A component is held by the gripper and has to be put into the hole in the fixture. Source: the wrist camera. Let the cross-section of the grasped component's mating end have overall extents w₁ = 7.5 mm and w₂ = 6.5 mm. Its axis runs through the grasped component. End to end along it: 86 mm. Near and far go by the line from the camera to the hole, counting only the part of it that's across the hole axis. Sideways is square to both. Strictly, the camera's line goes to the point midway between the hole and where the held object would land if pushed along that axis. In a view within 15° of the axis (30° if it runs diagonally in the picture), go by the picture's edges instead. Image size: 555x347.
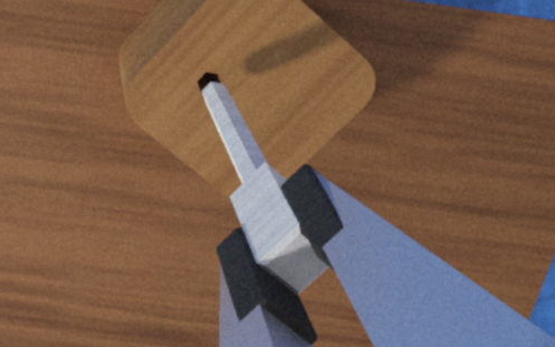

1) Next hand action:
It's lined up and straight, so slide it straight in.
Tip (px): x=214, y=92
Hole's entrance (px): x=209, y=83
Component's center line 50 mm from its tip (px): x=253, y=171
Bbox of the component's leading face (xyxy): [202, 81, 226, 103]
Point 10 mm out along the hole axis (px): x=215, y=95
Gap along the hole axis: 7.9 mm
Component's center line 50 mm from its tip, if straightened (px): x=253, y=172
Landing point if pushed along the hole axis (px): x=209, y=83
